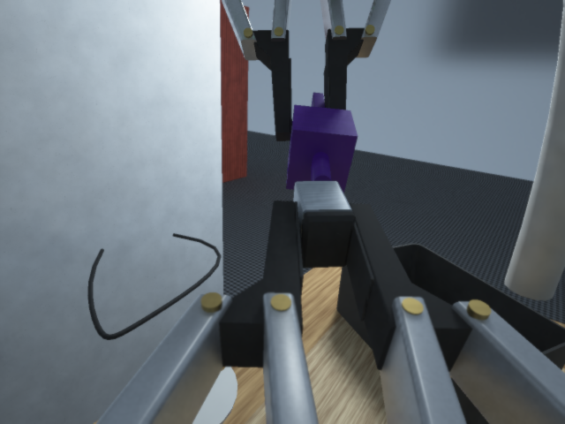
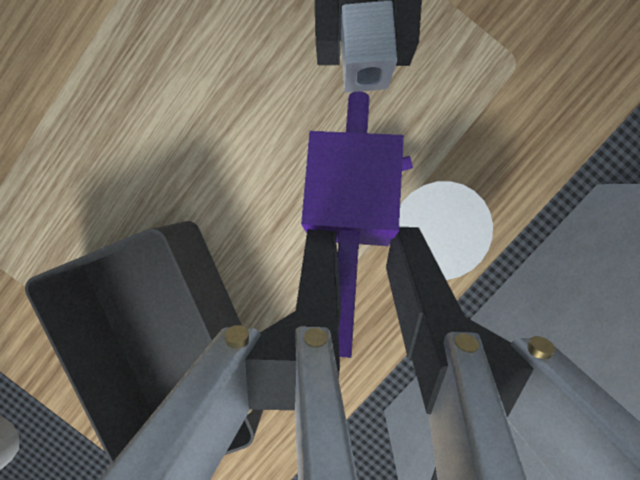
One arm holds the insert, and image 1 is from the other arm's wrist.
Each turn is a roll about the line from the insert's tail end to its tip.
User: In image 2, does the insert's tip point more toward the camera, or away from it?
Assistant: away
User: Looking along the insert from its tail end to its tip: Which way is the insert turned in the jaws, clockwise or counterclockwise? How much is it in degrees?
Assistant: 6 degrees counterclockwise
